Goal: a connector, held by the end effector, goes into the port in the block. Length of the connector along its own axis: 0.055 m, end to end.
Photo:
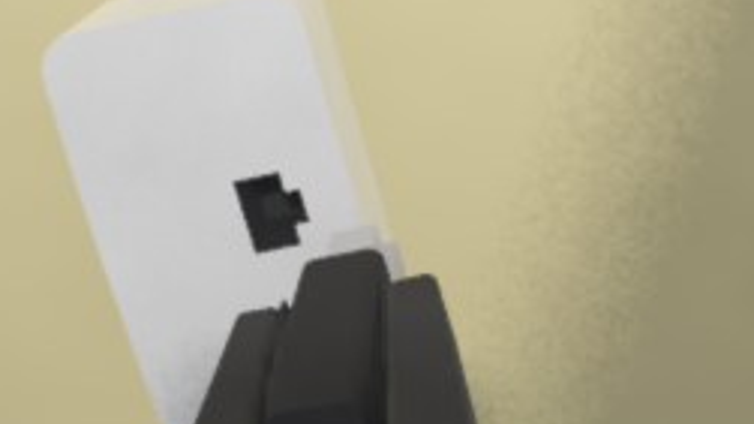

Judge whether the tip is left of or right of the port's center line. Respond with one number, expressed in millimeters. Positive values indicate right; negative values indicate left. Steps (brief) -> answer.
Tip at [364, 262], port at [267, 213]
Gap along the axis ≈ 1.9 mm
Pushed straight in, it lands at [364, 257]
Its miss has a component of 104.4 px right
Scale that way ≈ 6.87 px/mm
Offset = 104.4 / 6.87 = 15.2 mm
Final answer: 15.2

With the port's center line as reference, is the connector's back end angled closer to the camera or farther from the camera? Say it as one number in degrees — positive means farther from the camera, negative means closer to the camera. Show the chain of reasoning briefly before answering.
Tip at [364, 262]
30 mm back along its center line: [347, 357]
If it were straight, that would be at [355, 355]
The difference has a component of 3.3 px farther from the camera
At about 6.91 px/mm, that's 3.3 / 6.91 = 0.5 mm
Its back end leans asin(0.5 / 30) = 1° that way, so its tip points closer to the camera
Final answer: 1

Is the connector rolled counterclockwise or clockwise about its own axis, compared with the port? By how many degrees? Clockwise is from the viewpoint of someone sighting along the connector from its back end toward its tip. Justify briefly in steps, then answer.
Across its tip, its midline runs from [334, 268] to [393, 256]
Matched to the port, that would run from [334, 268] to [393, 256]
So it's rolled about 0°
Final answer: 0°

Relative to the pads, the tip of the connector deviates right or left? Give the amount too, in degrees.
2° right

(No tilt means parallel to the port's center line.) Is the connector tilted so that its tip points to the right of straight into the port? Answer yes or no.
yes

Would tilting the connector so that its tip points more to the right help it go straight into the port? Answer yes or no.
no

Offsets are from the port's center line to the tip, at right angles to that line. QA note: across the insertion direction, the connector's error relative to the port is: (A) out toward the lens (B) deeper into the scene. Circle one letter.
B

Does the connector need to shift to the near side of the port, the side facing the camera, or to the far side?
near
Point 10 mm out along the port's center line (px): [258, 238]
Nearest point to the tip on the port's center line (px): [265, 217]
